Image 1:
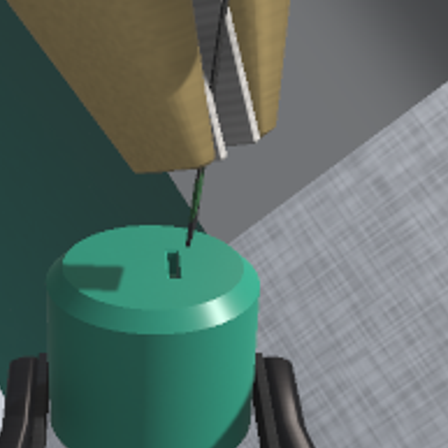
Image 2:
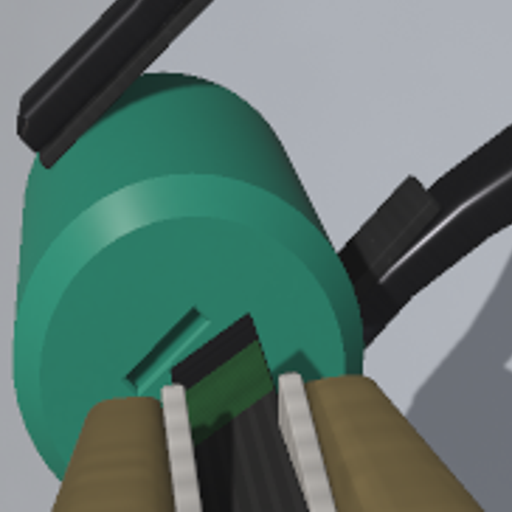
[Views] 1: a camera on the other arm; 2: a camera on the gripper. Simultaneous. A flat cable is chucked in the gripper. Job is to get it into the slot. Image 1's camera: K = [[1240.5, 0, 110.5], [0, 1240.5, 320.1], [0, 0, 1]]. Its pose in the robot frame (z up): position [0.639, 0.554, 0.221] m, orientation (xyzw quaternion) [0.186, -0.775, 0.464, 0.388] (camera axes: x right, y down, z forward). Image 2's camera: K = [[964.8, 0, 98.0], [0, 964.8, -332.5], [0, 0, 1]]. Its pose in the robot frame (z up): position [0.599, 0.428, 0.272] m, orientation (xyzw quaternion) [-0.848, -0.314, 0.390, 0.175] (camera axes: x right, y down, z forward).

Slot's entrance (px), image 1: (173, 263)
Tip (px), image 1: (191, 234)
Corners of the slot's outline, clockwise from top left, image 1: (166, 250), (176, 250), (179, 277), (169, 277)
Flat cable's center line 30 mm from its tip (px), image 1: (221, 28)
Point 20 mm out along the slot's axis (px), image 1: (176, 136)
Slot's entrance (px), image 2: (166, 351)
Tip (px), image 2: (211, 343)
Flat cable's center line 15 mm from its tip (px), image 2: (242, 473)
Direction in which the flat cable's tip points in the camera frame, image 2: [-0.02, 0.14, 0.99]
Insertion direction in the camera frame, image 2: [-0.04, 0.04, 1.00]
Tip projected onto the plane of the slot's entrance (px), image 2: (197, 284)
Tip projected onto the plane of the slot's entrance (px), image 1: (189, 282)

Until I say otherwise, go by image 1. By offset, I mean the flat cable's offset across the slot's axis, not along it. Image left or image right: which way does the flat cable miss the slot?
Image right

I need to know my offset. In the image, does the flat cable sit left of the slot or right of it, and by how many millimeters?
Right of it, 2 mm

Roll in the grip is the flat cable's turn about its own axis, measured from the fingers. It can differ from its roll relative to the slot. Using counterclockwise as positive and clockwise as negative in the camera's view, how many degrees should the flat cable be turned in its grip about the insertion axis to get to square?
-29.0°

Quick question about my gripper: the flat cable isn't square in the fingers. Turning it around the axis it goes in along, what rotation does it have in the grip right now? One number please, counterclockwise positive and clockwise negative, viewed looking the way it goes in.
29.0°

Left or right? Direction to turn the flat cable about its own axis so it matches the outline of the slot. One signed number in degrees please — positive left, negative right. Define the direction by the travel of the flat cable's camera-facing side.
-11.0

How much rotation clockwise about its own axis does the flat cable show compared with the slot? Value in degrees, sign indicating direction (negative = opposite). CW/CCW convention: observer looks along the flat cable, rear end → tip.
11.0

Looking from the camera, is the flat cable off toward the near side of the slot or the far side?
Near side

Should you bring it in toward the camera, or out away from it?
Out away from it

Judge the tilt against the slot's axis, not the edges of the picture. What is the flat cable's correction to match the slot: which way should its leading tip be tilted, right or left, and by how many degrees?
Right, 5.5 degrees

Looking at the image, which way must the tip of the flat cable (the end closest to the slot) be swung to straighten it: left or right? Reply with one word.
right

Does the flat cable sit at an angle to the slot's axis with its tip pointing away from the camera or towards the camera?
Away

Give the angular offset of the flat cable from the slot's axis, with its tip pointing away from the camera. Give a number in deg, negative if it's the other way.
2.9
